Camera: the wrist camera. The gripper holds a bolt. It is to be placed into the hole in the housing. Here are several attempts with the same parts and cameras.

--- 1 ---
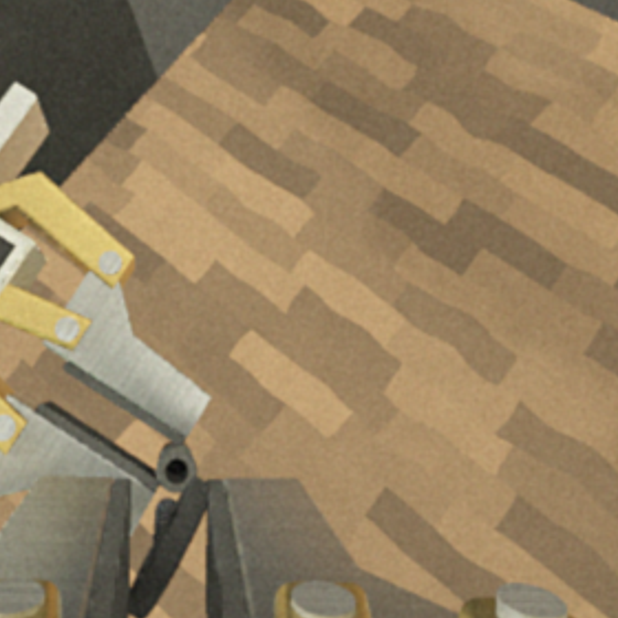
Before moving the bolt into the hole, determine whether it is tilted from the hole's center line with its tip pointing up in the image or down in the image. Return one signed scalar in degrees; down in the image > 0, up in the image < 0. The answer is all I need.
1

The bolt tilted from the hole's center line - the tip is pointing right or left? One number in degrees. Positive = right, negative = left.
0

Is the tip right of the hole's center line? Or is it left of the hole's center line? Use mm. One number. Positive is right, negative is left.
-2

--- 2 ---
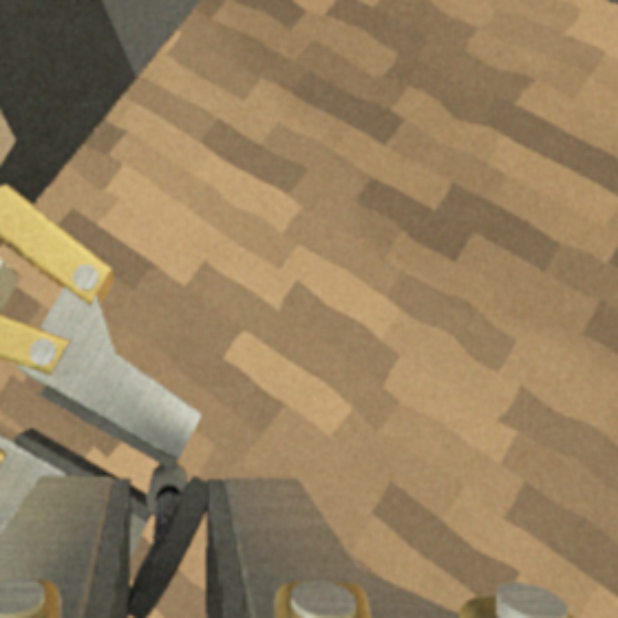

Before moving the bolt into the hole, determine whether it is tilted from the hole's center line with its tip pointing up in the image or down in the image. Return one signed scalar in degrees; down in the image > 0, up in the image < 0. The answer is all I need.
0

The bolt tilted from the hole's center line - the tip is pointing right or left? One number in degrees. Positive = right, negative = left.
0

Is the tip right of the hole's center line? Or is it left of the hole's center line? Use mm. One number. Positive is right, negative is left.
0

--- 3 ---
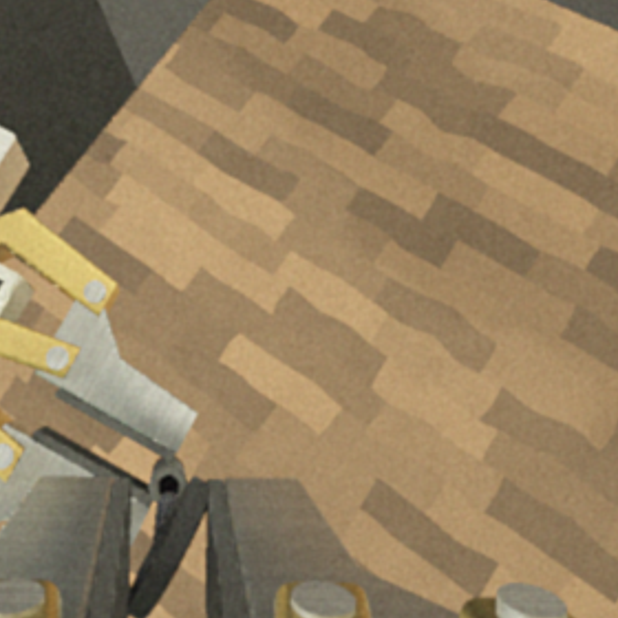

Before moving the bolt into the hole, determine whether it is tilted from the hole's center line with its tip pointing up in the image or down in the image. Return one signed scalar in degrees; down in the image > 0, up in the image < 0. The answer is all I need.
0

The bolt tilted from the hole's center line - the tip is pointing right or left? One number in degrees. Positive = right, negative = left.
0

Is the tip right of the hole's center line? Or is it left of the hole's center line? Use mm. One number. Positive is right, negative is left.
0

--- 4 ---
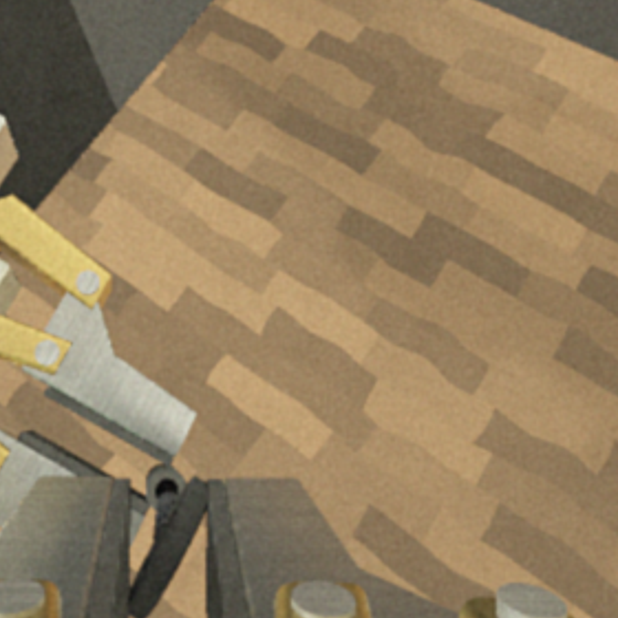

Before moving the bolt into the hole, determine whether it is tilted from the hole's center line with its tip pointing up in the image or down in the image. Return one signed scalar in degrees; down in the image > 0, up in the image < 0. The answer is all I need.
-3

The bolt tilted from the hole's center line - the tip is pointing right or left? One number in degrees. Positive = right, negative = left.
2

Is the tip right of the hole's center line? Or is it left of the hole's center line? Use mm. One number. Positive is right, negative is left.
0

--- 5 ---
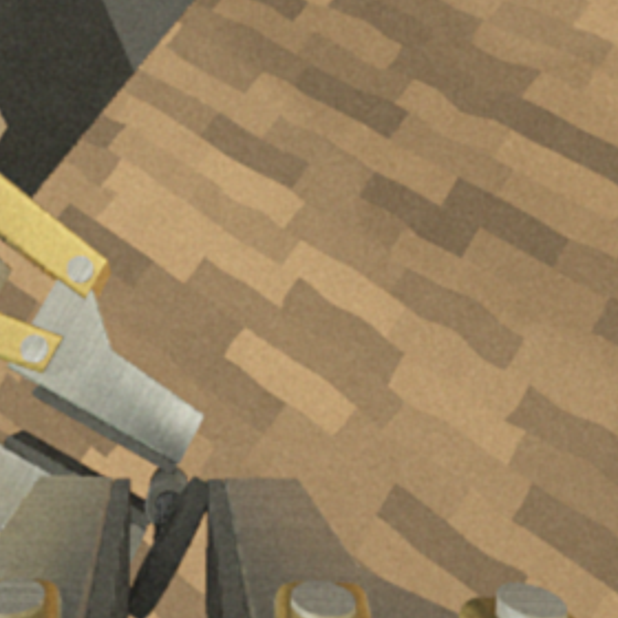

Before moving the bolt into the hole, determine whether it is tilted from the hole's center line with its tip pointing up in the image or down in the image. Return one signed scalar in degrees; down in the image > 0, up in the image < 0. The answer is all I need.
0

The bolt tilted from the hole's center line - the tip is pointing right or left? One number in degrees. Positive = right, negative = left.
0

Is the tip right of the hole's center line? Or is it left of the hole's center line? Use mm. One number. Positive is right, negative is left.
0

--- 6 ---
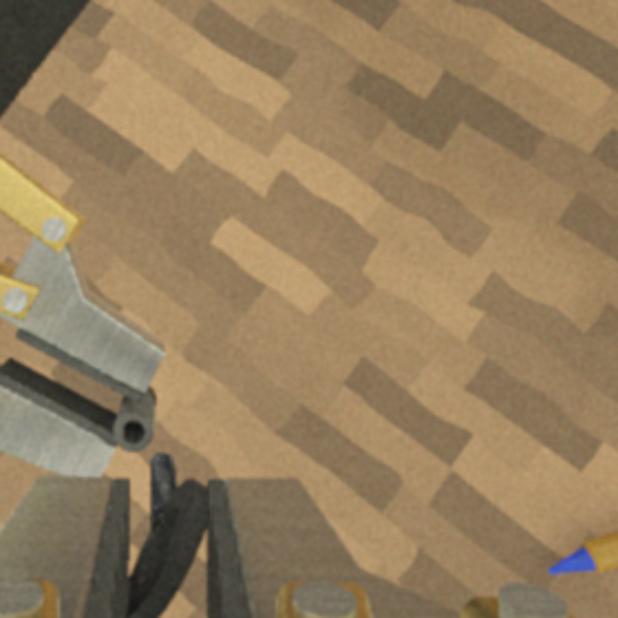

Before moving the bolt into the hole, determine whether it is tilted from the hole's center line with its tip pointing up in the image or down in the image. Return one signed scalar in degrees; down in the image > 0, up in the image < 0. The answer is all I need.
0

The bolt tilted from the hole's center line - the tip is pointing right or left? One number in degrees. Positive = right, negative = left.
-2

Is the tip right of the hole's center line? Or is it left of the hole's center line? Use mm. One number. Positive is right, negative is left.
6
